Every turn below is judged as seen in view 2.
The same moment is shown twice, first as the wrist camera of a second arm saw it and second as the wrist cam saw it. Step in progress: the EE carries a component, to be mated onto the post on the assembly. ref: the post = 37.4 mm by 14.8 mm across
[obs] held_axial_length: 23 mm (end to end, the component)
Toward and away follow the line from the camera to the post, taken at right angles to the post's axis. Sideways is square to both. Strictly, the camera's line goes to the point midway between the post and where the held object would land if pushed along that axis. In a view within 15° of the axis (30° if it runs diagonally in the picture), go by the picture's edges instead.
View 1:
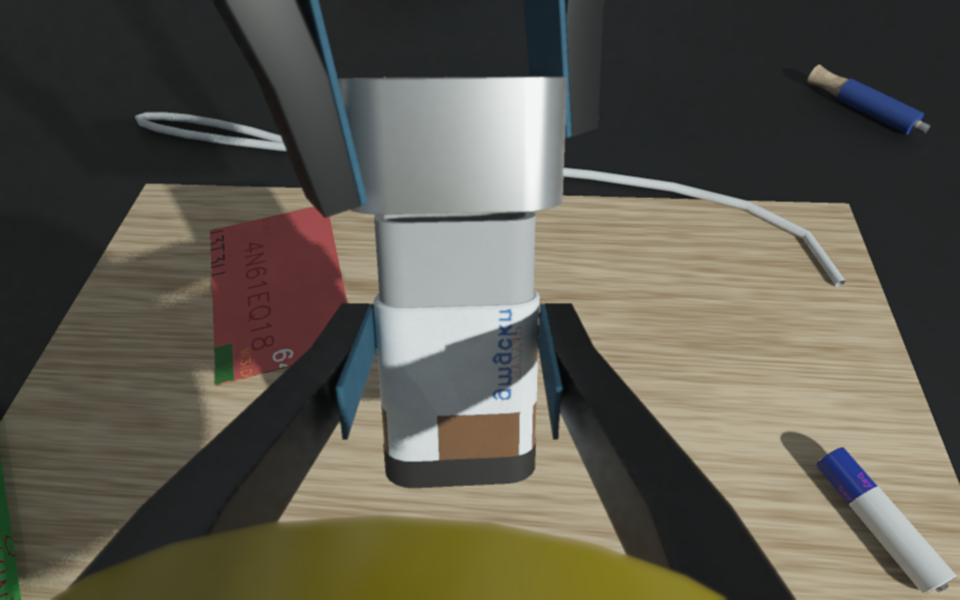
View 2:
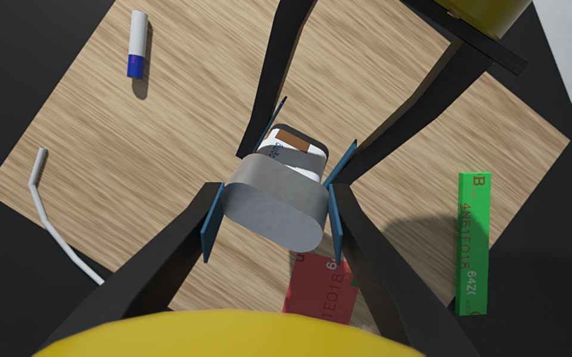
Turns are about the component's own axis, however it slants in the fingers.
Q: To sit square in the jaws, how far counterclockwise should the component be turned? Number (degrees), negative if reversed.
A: 24
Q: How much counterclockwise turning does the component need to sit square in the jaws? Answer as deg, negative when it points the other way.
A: 24
